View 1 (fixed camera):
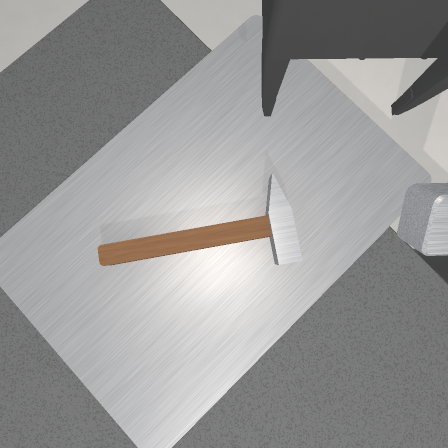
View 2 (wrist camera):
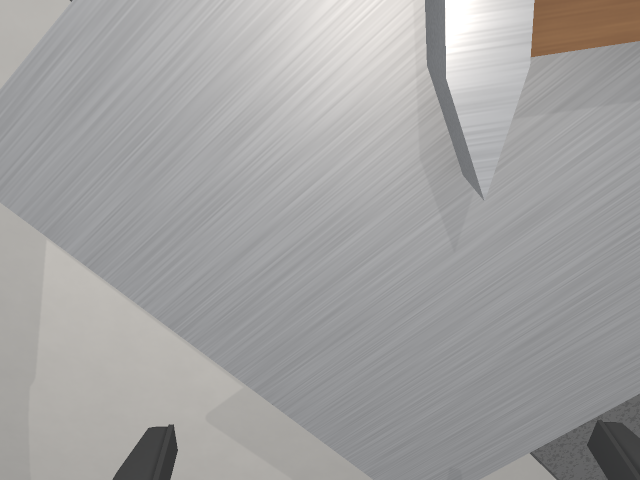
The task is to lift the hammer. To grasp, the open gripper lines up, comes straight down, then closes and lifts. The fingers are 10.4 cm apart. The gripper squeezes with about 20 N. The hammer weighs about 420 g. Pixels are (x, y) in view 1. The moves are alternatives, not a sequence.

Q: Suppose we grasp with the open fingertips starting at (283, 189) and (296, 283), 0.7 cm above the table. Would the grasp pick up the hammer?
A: No

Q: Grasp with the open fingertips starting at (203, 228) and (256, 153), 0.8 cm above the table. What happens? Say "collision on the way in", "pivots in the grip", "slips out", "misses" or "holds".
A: collision on the way in

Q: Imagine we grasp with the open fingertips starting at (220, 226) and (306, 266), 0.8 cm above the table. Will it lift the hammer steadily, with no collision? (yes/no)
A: no

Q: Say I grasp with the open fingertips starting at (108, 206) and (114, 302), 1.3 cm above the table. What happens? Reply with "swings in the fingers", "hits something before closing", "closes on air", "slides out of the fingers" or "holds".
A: swings in the fingers

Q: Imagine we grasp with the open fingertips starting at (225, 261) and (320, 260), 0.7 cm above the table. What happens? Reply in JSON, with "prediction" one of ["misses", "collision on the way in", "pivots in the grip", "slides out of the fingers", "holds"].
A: {"prediction": "holds"}
